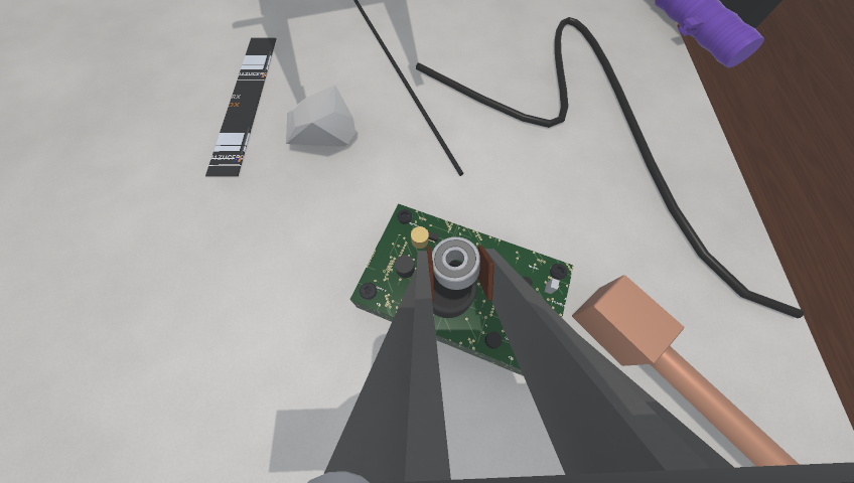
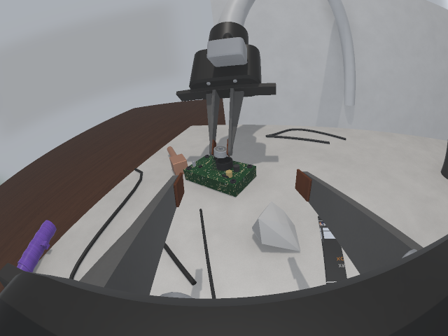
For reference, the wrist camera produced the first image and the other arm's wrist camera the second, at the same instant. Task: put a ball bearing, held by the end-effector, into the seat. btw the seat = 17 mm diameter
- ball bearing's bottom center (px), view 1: (456, 267)
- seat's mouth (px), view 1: (449, 285)
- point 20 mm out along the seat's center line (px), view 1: (453, 267)
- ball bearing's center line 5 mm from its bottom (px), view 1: (455, 261)
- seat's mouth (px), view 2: (223, 159)
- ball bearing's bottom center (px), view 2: (220, 154)
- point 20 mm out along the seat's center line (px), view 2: (222, 144)
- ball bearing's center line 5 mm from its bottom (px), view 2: (220, 151)
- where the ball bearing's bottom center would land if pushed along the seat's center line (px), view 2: (221, 161)
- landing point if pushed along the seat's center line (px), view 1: (454, 275)
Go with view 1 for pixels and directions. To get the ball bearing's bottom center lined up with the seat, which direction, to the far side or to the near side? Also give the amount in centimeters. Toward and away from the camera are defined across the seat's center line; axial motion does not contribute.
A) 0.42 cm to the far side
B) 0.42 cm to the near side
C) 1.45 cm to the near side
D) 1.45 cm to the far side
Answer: B
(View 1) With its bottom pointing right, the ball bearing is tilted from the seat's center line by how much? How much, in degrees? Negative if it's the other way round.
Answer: 9
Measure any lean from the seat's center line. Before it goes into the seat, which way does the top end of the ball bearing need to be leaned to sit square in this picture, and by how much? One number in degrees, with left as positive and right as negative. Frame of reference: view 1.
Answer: -9°
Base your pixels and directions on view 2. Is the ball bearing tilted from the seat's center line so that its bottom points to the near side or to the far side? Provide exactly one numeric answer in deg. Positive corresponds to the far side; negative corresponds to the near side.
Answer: 6
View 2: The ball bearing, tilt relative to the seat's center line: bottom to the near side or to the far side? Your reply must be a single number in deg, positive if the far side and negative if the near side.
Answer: 6
